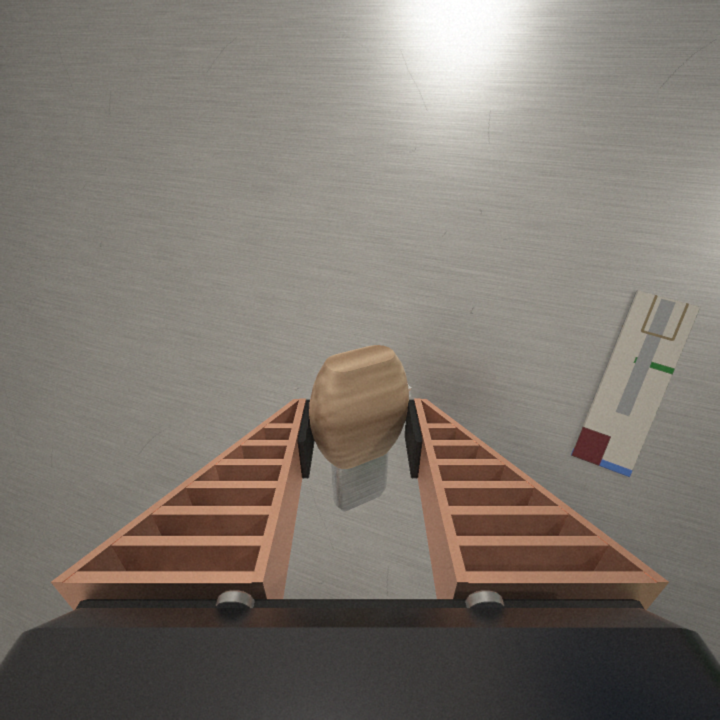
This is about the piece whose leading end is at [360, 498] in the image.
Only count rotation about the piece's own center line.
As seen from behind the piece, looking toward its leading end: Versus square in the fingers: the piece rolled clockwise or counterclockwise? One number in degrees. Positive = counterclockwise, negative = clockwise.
27
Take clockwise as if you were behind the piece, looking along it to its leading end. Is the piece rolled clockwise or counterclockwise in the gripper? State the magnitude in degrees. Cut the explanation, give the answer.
counterclockwise, 27°
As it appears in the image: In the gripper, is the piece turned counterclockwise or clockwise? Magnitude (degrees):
counterclockwise, 27°
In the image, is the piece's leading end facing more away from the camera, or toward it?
away
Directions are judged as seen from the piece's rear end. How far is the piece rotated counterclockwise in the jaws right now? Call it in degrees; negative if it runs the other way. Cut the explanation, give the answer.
27
